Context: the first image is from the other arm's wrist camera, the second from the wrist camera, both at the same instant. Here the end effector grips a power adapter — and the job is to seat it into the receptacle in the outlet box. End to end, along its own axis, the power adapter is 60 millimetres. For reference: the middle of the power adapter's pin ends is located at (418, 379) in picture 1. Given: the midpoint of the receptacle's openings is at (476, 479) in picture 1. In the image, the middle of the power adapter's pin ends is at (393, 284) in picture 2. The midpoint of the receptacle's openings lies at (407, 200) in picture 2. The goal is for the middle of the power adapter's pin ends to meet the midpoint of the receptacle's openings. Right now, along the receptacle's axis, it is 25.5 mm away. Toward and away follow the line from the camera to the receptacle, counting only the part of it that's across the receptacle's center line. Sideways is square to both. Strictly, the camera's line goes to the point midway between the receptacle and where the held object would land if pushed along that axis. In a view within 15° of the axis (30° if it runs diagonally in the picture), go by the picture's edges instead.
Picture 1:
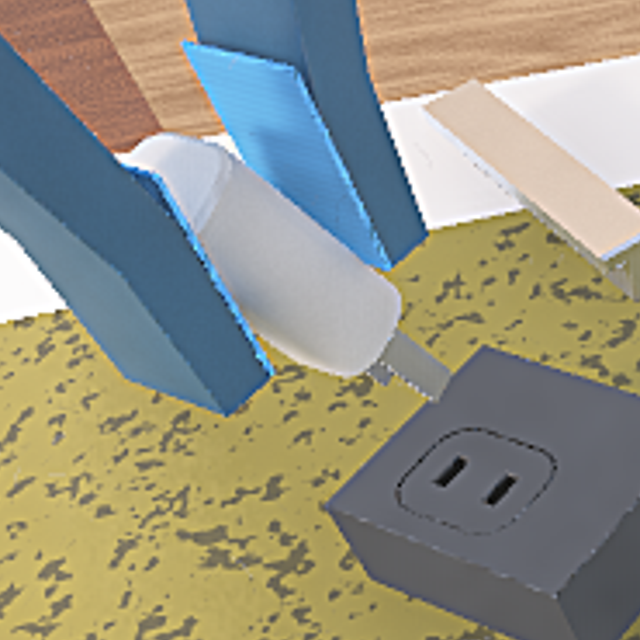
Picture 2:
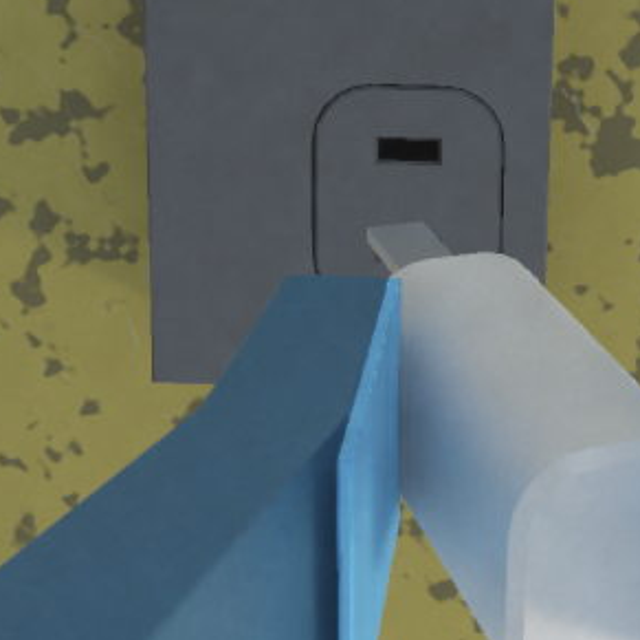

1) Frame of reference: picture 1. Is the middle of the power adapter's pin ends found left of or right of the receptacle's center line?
left

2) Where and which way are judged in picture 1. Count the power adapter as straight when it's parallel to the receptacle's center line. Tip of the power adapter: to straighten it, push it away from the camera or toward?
Toward
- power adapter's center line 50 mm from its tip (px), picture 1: (212, 224)
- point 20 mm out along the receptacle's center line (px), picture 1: (436, 402)
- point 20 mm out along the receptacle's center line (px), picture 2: (394, 256)
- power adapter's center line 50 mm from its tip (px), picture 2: (570, 515)
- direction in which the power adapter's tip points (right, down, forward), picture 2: [-0.37, -0.26, 0.89]
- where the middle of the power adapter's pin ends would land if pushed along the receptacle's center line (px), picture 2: (410, 210)
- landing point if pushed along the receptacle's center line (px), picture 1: (469, 479)
